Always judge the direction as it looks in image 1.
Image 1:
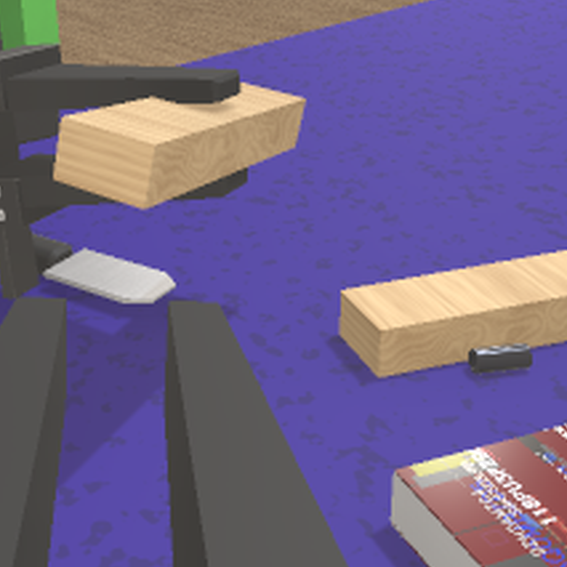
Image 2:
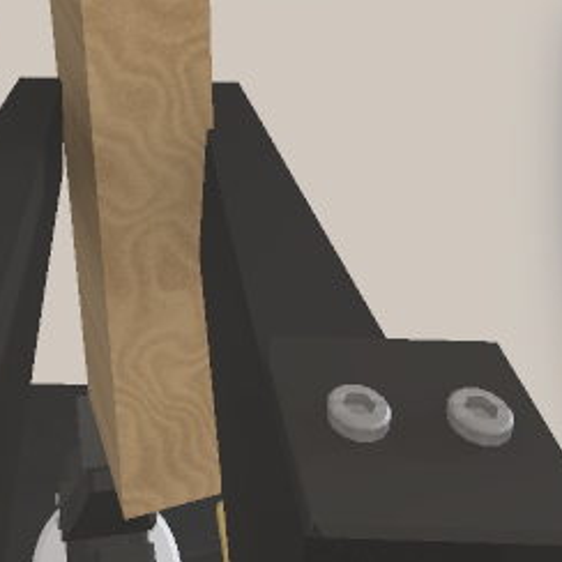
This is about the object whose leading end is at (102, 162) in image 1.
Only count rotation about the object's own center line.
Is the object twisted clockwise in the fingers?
Yes
